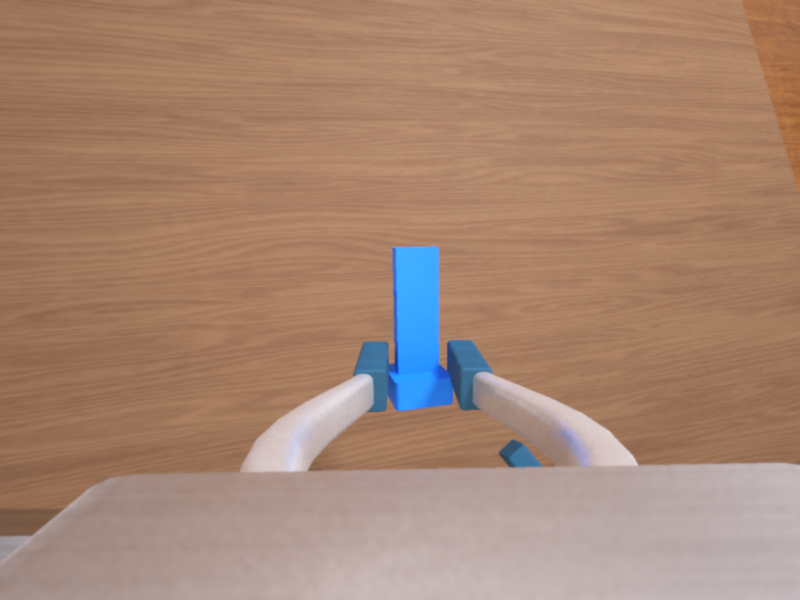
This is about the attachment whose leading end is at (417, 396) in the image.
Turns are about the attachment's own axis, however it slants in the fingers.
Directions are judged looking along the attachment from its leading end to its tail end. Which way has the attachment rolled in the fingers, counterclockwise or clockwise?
clockwise

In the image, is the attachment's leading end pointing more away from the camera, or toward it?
away
